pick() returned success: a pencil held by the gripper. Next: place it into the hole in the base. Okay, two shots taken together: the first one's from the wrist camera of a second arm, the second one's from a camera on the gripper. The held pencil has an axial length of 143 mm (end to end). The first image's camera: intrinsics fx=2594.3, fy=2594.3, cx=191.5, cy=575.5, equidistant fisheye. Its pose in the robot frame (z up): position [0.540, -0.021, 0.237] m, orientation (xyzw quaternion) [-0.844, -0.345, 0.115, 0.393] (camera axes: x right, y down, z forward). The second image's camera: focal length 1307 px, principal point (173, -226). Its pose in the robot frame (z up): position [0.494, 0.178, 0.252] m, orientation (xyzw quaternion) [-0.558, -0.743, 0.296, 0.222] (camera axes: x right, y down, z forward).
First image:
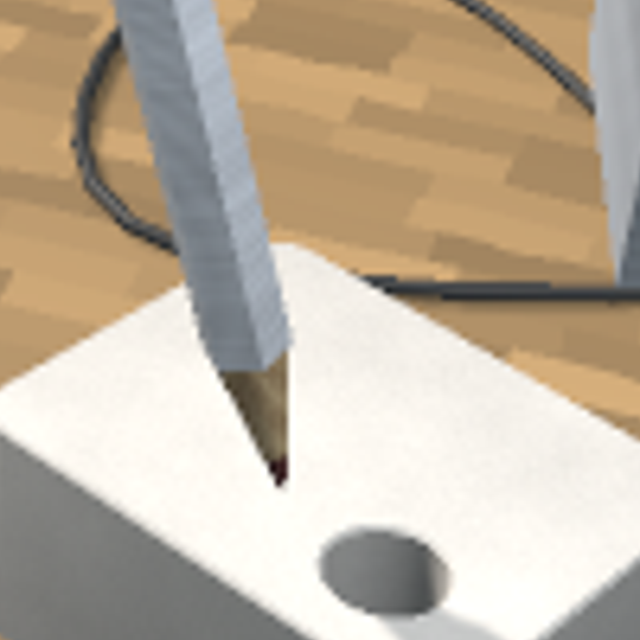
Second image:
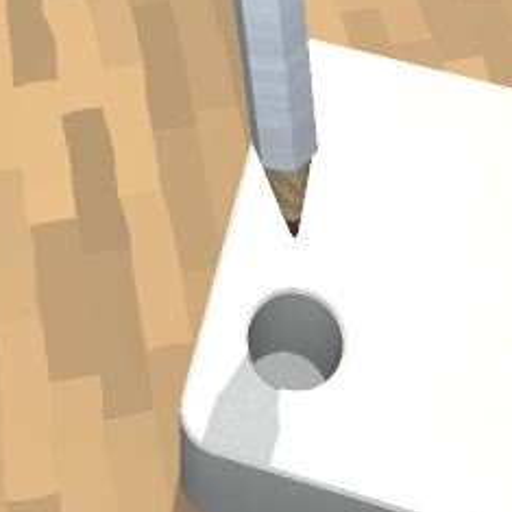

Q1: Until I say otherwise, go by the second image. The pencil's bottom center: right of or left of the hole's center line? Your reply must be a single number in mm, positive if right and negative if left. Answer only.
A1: -3

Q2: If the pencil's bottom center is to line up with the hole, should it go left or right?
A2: right

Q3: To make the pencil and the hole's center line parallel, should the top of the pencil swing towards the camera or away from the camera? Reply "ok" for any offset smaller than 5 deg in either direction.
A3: towards

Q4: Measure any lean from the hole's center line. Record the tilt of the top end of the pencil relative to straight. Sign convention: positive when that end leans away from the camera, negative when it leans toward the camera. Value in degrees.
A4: 13°

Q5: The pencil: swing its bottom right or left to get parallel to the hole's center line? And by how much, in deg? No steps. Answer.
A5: 10 deg left

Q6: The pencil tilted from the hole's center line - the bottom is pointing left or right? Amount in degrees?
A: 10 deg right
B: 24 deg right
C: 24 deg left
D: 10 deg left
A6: A

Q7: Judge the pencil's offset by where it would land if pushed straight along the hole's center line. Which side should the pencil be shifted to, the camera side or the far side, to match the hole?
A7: The camera side, 15 mm.

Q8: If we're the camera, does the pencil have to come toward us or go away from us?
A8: toward us
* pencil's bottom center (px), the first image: (281, 486)
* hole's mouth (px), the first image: (387, 569)
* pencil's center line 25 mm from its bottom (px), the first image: (241, 319)
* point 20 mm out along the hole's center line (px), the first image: (409, 439)
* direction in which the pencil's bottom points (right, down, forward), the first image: [0.21, 0.73, 0.65]
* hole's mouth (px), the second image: (295, 339)
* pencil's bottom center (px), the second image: (294, 234)
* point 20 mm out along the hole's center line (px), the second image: (304, 290)
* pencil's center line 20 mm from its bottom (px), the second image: (285, 151)
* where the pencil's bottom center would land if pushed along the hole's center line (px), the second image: (292, 250)
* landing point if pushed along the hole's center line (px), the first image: (276, 525)

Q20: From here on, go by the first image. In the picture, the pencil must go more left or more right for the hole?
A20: More right

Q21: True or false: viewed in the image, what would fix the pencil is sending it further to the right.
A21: True
